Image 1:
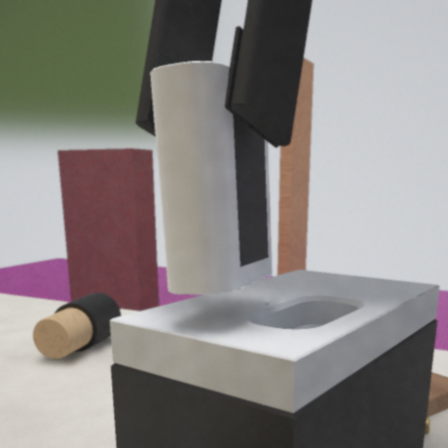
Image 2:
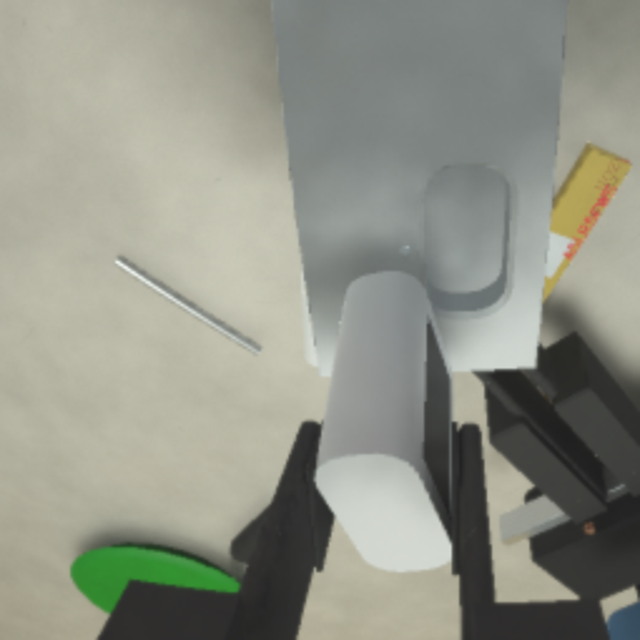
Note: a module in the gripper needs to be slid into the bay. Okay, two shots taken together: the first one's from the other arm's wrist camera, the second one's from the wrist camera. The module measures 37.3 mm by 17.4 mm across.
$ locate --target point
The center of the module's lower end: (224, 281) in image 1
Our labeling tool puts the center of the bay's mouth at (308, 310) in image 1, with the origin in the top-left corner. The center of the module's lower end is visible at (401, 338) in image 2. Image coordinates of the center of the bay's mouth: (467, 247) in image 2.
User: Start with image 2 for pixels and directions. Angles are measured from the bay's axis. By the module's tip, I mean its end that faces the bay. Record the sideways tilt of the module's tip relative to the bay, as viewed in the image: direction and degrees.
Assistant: Right, 4°
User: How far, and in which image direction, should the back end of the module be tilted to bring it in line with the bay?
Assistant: 4° to the right
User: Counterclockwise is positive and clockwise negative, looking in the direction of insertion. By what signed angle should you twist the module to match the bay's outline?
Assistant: -14°
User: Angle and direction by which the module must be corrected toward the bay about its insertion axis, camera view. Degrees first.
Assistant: 14° clockwise
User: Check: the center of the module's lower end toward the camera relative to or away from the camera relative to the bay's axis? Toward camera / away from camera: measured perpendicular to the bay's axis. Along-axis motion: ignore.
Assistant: away
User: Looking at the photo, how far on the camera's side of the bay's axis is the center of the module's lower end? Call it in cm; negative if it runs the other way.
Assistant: -1.69
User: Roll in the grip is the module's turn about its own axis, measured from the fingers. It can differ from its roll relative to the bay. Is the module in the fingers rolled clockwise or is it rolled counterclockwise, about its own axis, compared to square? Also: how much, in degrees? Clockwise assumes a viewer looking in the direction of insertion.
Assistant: counterclockwise, 14°
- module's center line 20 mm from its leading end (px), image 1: (219, 201)
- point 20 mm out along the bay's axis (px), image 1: (311, 235)
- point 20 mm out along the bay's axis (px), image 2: (476, 306)
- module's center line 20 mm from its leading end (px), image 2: (396, 405)
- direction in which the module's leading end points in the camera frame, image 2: [0.00, -0.54, 0.84]
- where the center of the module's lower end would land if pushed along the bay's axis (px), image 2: (400, 312)
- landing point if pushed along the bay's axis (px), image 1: (224, 315)
